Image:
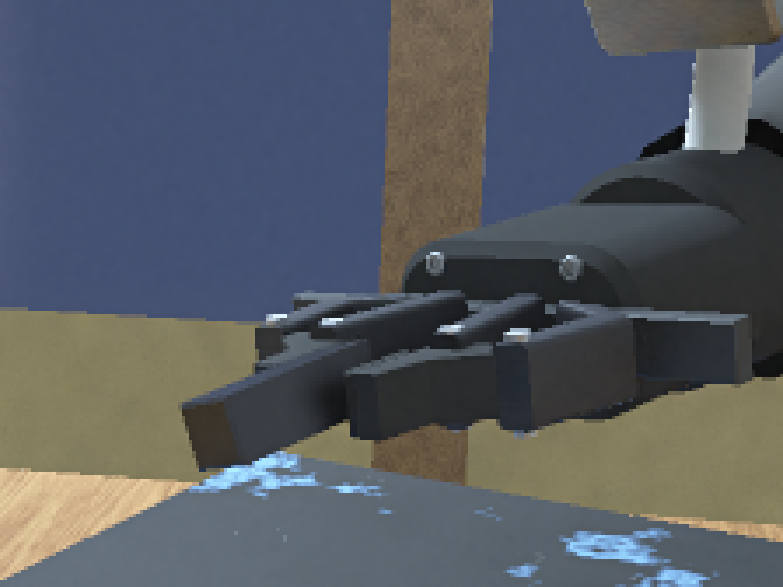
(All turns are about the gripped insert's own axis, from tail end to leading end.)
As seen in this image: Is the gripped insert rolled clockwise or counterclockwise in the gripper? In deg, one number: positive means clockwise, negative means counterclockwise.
-12

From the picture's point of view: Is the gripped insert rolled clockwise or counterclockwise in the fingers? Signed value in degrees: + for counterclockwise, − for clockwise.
12

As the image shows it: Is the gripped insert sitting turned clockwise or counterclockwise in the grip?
Counterclockwise

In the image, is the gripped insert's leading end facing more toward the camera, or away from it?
Toward
